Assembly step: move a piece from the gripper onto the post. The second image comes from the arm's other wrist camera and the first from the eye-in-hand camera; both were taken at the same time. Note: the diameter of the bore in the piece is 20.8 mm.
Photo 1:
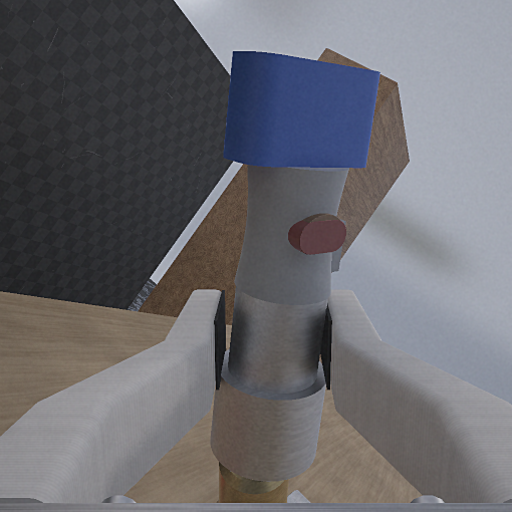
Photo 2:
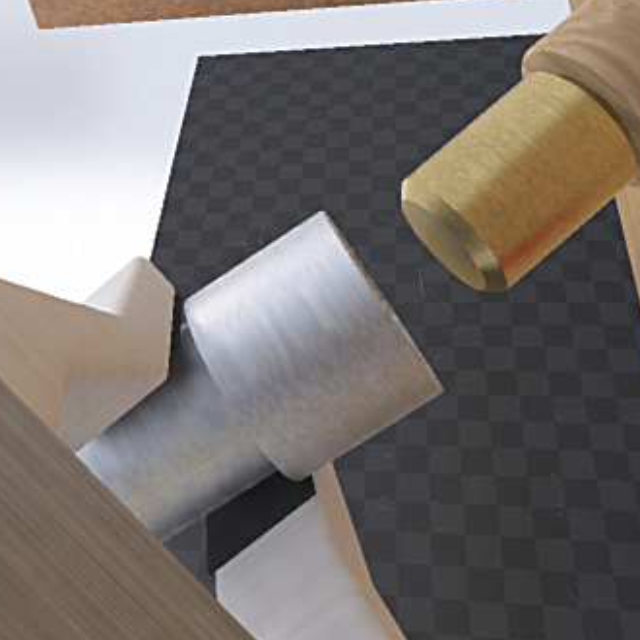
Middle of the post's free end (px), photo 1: (254, 456)
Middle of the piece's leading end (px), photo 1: (263, 443)
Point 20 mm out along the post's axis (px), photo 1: (257, 404)
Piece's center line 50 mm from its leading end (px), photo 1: (285, 265)
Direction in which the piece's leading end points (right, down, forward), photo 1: [-0.11, 0.97, 0.22]
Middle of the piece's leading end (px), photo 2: (382, 298)
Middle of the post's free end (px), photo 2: (442, 244)
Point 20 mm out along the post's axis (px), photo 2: (334, 337)
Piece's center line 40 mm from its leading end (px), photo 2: (136, 455)
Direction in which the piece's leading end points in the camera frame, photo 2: [0.82, -0.55, -0.12]
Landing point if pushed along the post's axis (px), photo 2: (452, 239)
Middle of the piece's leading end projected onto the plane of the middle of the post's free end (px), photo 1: (261, 475)
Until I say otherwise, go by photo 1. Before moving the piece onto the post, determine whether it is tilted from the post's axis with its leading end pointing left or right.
Left
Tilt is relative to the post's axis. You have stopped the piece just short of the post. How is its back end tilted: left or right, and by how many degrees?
Right, 4°
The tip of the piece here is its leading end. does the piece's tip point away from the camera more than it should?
no
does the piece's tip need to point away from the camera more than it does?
yes
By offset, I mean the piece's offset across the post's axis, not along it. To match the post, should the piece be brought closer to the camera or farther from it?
Farther
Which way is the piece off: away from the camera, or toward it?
toward
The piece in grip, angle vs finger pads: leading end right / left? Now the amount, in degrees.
Left, 6°
